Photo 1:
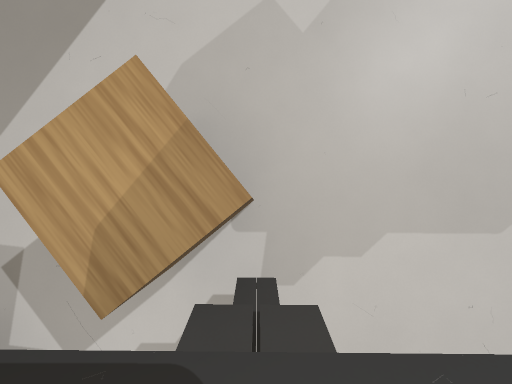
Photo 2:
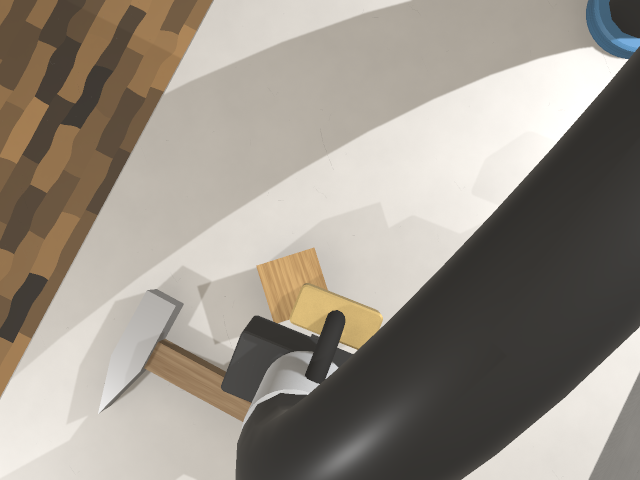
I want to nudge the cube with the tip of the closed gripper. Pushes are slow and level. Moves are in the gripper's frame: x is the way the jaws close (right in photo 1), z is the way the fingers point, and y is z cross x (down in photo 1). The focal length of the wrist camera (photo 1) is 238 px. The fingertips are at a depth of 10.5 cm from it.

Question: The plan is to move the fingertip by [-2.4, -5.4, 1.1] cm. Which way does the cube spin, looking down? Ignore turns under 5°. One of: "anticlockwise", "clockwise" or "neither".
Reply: anticlockwise

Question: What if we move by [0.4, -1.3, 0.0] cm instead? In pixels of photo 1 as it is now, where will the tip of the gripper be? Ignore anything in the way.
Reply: [264, 271]

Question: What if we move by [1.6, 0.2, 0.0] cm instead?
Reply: [292, 304]
